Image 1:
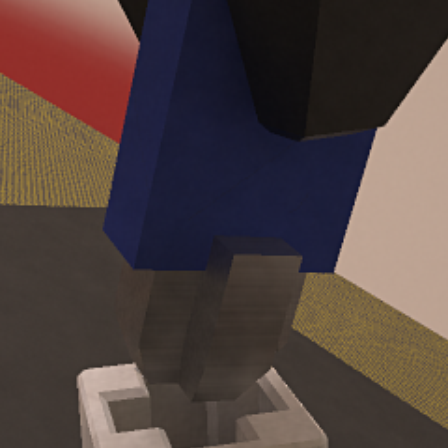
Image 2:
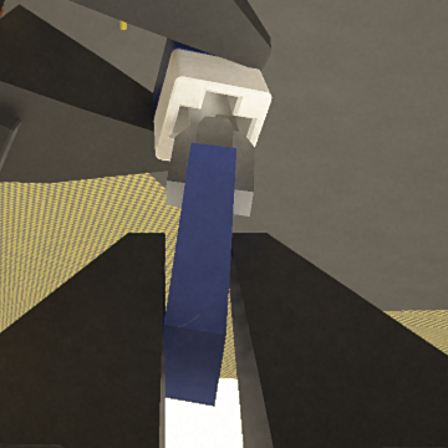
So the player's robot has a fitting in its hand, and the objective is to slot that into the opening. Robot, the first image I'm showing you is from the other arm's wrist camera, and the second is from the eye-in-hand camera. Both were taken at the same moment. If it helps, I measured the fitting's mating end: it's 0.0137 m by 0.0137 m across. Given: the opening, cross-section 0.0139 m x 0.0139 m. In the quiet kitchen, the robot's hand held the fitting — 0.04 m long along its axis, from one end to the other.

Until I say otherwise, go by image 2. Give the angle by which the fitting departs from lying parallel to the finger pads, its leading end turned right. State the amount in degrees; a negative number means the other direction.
8.0

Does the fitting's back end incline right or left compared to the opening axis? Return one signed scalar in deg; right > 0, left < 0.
-12.9

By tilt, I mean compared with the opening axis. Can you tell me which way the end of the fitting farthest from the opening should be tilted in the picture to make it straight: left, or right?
Right

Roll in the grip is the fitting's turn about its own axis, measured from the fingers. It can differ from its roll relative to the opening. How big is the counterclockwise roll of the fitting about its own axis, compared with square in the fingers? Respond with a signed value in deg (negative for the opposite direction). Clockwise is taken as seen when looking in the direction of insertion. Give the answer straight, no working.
-2.3

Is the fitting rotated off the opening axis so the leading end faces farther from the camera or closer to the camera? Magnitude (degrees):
8.3 deg closer

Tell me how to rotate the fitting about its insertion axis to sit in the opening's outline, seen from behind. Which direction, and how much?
Clockwise, 11.5 degrees

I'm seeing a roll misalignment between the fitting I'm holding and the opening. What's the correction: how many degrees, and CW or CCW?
11.5° CW

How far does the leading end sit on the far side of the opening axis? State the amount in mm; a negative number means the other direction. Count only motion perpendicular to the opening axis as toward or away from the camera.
0.0
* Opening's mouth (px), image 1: (191, 400)
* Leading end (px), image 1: (189, 368)
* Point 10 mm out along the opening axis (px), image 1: (186, 291)
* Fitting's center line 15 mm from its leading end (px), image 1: (229, 207)
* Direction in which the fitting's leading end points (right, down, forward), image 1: [-0.19, 0.93, 0.32]
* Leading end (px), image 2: (214, 136)
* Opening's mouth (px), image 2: (212, 127)
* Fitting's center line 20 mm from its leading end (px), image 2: (205, 229)
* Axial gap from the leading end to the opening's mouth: 3.0 mm
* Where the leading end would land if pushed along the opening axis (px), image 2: (212, 127)
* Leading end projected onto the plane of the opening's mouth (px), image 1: (190, 400)
